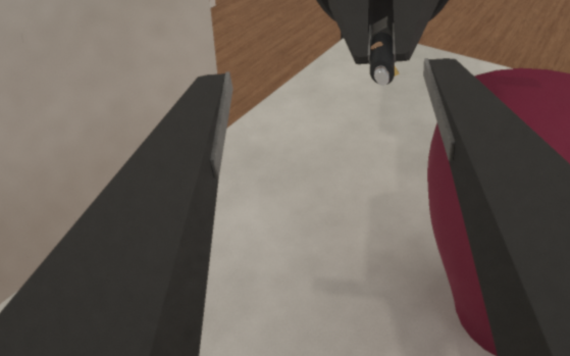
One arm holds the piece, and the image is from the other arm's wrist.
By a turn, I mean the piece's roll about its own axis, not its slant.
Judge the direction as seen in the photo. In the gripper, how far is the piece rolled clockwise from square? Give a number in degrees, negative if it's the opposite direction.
-25
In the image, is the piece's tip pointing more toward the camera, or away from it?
Toward
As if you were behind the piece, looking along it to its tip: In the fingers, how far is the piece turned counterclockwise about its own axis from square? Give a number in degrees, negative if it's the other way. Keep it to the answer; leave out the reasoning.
-25
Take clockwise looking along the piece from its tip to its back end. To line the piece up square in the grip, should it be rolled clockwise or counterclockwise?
Clockwise
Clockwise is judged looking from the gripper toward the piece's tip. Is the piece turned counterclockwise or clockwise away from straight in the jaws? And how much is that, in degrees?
Clockwise, 25 degrees
